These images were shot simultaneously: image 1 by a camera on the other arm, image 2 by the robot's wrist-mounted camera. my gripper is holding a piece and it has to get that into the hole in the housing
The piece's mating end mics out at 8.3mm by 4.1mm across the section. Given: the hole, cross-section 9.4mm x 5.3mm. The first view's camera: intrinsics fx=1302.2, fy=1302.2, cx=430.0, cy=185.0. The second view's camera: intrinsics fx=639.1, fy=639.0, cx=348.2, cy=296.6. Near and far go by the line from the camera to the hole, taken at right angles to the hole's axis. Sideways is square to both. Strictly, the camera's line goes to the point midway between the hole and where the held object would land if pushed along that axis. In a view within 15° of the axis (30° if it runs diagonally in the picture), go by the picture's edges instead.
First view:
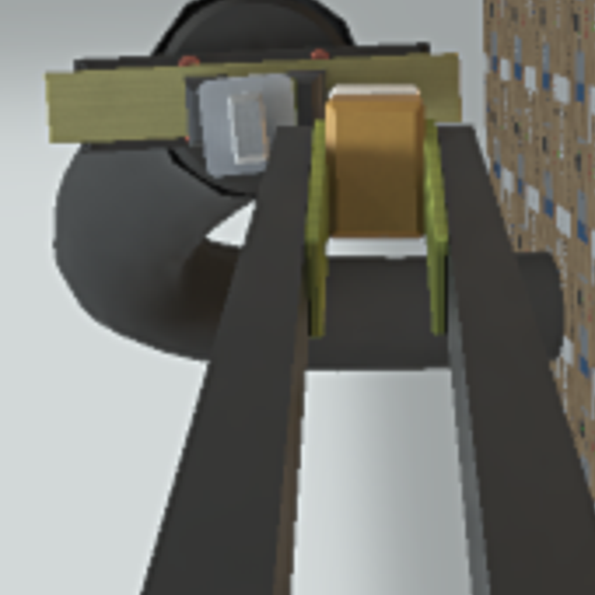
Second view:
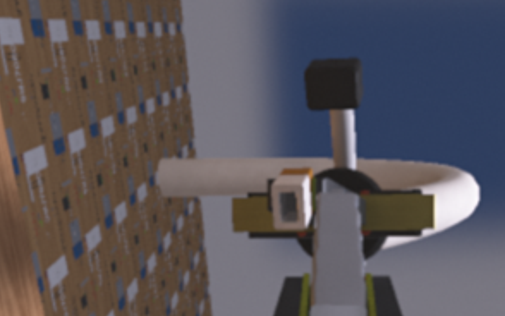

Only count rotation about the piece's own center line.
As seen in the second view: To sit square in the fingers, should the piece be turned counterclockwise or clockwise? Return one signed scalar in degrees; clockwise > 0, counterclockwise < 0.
-2
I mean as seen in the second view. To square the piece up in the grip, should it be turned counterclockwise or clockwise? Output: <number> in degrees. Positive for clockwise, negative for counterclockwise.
-2
